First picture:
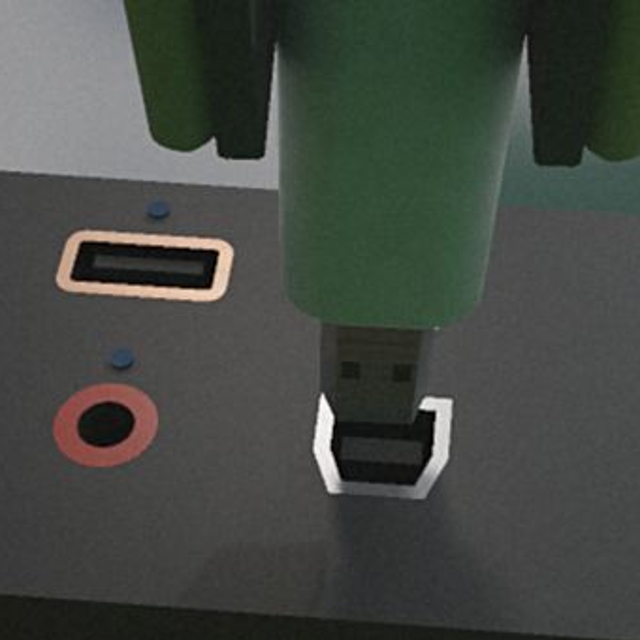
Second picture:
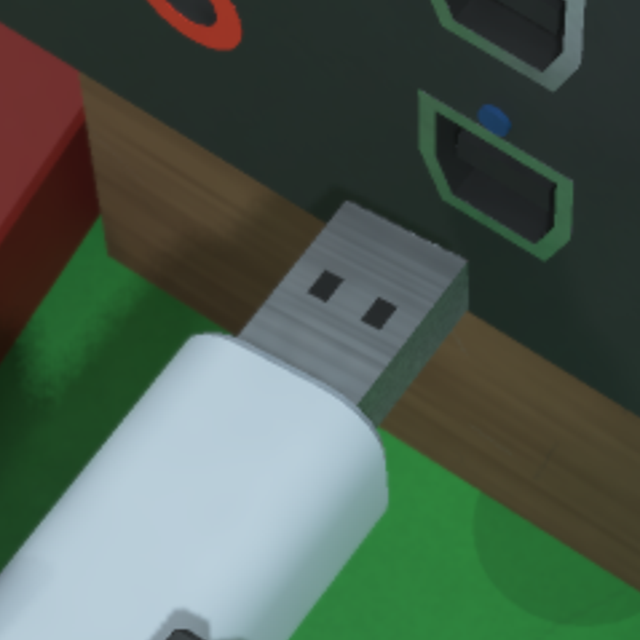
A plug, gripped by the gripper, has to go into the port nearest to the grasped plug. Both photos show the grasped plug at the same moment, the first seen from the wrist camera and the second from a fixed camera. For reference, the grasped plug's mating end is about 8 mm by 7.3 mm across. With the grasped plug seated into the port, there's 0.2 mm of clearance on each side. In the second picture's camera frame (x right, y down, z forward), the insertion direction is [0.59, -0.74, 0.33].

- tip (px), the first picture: (373, 386)
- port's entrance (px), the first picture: (381, 444)
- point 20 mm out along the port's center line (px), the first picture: (382, 264)
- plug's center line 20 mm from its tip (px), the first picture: (389, 169)
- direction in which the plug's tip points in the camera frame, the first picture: [-0.08, 0.54, 0.84]
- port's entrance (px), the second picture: (494, 183)
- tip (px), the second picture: (411, 266)
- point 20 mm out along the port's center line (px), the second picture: (284, 434)
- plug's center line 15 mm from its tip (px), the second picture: (261, 458)
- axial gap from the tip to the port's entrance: 7.2 mm
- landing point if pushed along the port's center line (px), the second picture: (485, 177)
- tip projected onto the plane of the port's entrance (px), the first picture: (374, 443)

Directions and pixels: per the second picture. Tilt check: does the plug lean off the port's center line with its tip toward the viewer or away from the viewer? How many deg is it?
3° away

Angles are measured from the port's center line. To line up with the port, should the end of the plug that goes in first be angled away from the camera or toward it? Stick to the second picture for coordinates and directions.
toward

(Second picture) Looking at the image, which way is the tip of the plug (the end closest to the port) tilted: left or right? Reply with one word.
left

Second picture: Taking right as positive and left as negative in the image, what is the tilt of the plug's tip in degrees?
-2°

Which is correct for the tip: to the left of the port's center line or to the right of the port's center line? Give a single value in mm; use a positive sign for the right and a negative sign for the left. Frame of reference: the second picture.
-0.6

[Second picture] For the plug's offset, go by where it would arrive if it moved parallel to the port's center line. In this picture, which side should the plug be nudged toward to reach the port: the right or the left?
It should be nudged toward the right.

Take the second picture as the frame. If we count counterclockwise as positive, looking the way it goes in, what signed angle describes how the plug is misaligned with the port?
4°

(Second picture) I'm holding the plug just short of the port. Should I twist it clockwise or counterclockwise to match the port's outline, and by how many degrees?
Clockwise, 4 degrees.
